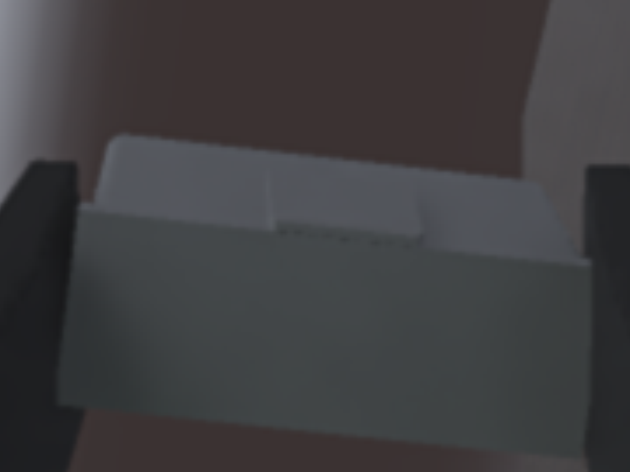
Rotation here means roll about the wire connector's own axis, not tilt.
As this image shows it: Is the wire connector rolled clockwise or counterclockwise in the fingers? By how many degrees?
Clockwise, 7 deg
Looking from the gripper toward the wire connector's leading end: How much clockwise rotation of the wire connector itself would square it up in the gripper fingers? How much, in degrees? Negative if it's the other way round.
-7
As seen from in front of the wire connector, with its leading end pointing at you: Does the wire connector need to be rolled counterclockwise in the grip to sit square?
No
